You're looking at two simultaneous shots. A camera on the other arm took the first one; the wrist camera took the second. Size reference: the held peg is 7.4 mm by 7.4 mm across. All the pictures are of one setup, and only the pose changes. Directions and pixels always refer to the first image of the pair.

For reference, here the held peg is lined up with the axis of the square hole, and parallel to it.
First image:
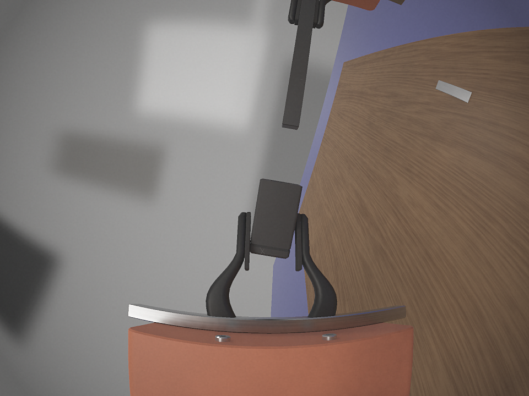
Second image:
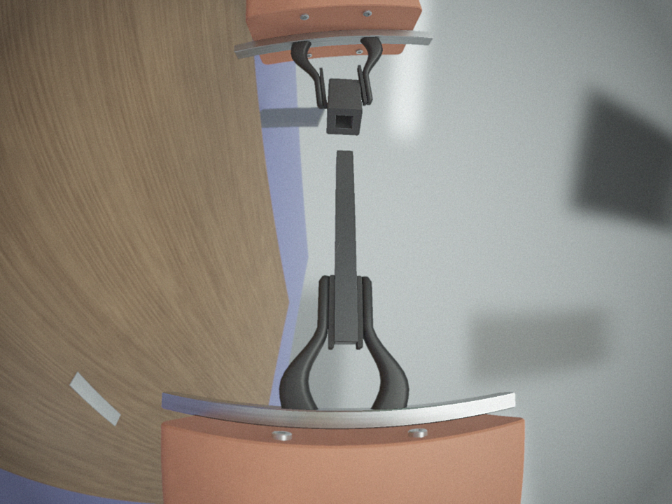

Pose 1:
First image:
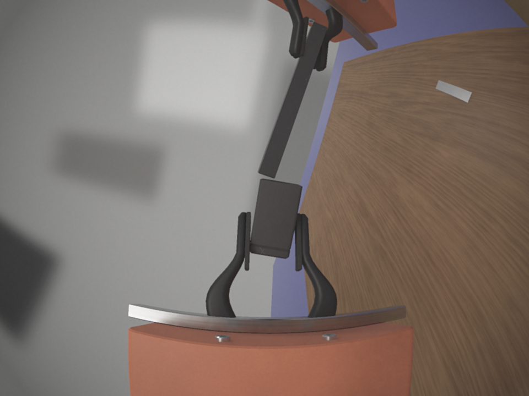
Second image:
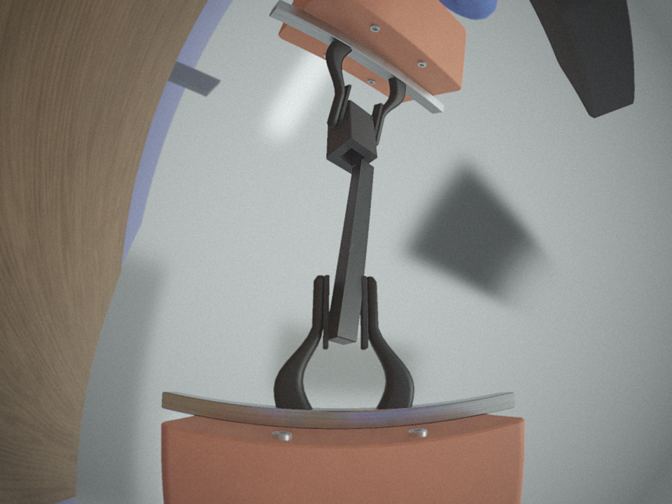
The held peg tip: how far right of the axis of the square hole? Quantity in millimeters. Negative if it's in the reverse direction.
-7.1

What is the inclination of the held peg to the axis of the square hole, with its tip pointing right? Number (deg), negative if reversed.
-10

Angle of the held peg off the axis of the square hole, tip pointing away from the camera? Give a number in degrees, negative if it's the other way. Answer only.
0

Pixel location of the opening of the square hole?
(281, 182)

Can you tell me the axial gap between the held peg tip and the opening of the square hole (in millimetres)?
1.7

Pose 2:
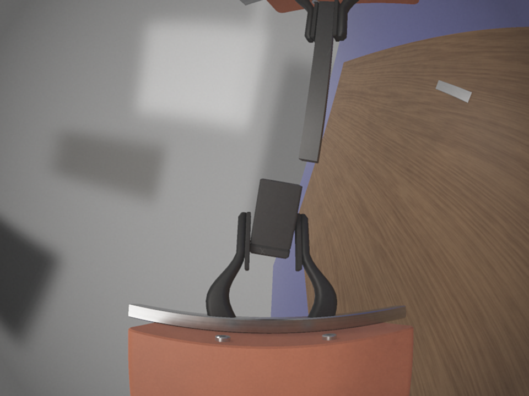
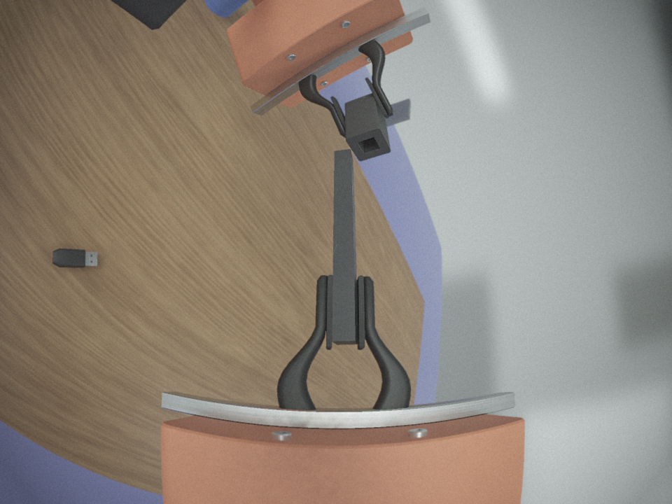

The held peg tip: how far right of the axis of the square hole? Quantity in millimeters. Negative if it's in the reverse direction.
10.1

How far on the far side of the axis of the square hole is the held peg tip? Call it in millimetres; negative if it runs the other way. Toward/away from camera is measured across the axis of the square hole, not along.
-8.1

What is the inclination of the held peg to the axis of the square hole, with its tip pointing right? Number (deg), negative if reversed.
0

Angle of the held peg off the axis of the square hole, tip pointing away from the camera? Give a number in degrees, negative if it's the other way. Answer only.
0

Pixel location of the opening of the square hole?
(281, 182)

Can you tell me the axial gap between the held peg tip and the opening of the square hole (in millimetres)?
10.5

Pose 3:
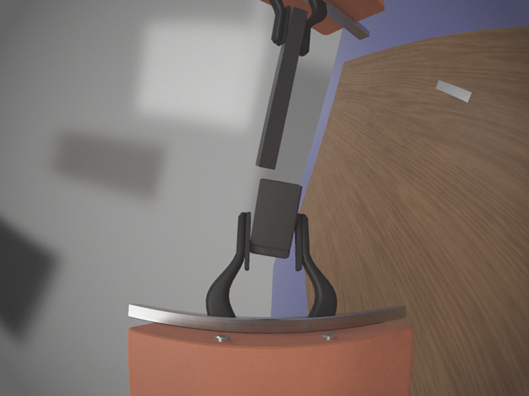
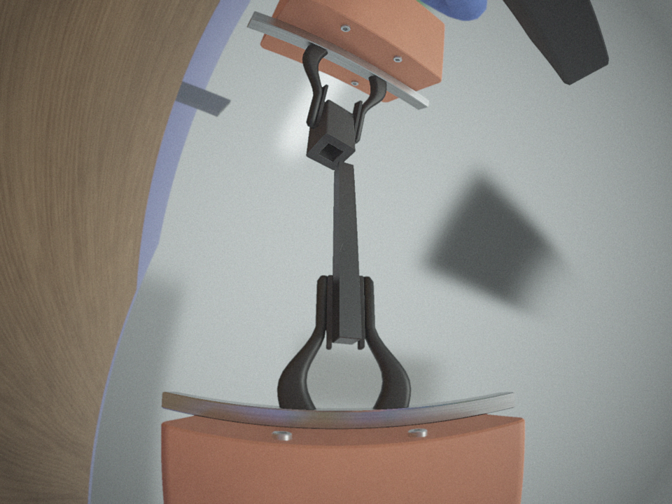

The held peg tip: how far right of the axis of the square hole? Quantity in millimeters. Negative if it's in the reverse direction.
-8.1

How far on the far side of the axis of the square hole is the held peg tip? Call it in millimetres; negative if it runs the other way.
0.3

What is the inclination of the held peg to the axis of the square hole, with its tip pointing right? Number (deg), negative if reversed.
-3

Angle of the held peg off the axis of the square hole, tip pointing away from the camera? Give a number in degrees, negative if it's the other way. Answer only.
4

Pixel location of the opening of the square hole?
(281, 182)

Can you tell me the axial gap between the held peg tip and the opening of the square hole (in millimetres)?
5.2

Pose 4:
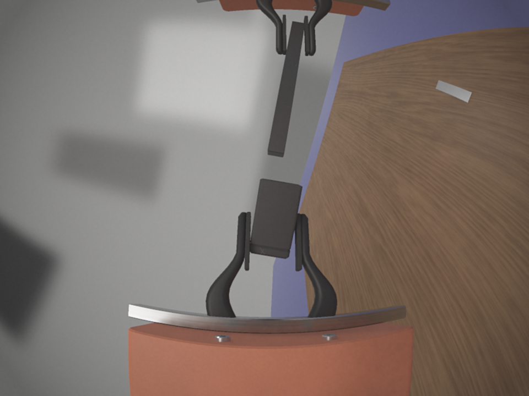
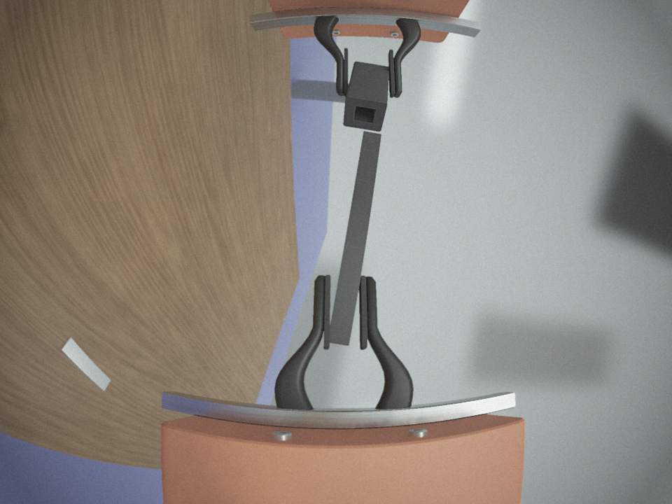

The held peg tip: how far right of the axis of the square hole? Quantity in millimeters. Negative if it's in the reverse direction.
-4.4

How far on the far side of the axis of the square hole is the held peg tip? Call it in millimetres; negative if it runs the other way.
1.1

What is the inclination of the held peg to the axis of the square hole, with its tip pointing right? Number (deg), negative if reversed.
-1

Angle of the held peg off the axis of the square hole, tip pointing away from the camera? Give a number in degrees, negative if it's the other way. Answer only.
-10

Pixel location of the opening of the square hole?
(281, 182)

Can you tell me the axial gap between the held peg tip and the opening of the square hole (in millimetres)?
11.8

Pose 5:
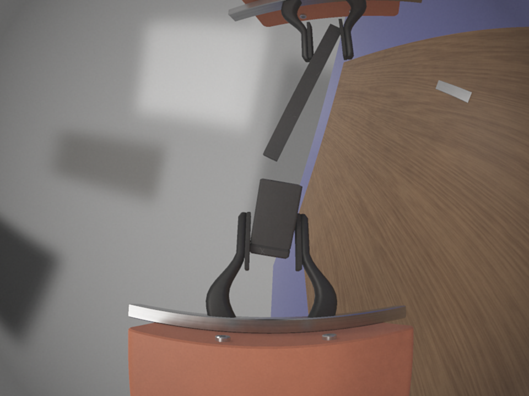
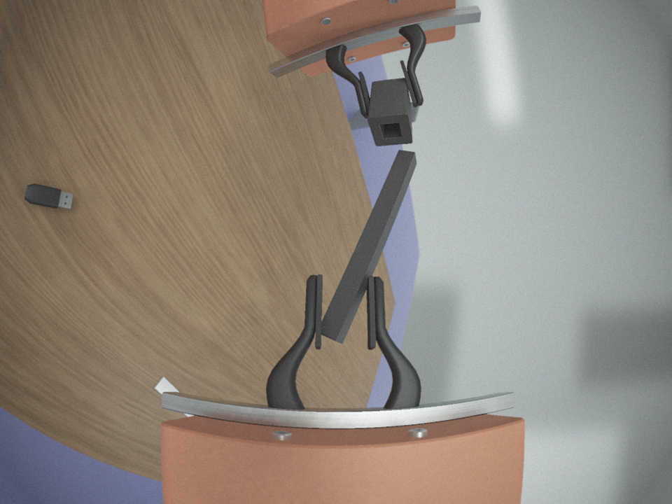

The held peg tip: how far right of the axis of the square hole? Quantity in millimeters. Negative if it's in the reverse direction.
-6.7

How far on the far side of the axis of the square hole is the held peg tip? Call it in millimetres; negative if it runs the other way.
6.8

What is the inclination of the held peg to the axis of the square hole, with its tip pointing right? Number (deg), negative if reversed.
-17

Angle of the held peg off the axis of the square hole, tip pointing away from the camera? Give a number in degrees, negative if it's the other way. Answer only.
1

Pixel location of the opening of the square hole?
(281, 182)

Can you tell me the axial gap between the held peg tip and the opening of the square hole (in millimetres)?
9.9
